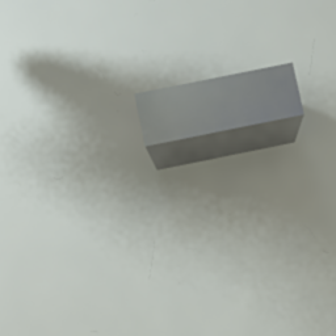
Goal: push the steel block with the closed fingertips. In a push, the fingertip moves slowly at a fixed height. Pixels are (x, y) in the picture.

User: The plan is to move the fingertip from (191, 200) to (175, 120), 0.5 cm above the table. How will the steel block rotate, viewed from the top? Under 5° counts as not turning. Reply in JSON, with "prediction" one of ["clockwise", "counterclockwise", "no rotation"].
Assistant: {"prediction": "clockwise"}
